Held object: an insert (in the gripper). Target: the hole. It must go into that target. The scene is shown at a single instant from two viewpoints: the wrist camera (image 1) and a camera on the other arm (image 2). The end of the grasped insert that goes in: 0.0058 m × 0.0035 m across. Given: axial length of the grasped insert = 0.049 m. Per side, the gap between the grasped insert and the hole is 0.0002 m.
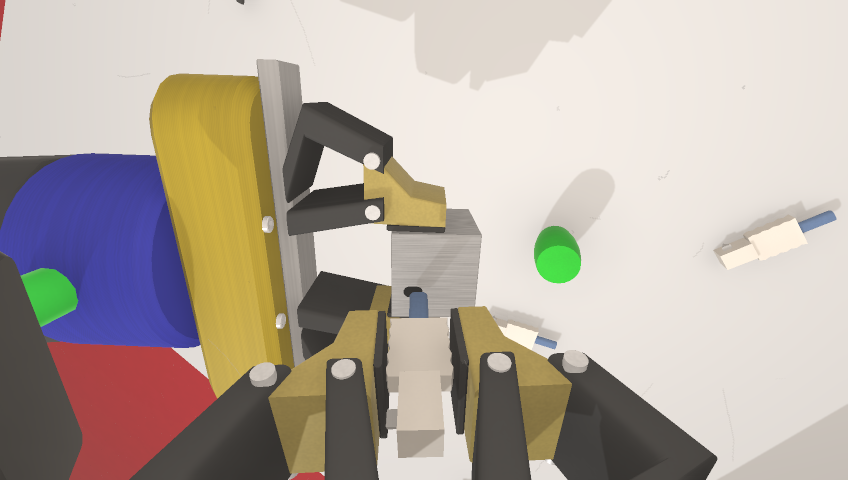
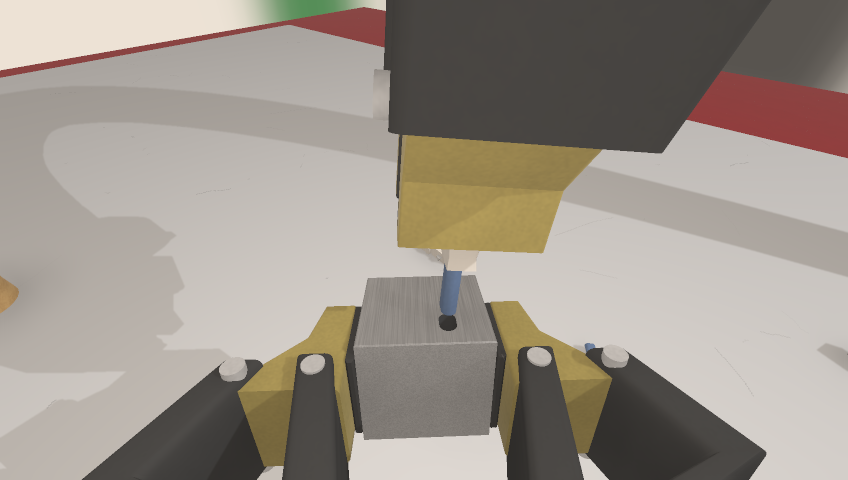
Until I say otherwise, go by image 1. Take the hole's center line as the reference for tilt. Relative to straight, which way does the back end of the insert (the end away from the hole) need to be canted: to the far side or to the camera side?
Camera side
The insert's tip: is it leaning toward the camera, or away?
toward
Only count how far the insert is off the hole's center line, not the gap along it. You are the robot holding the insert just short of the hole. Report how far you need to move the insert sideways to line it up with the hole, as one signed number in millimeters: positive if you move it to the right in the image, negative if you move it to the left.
-2 mm
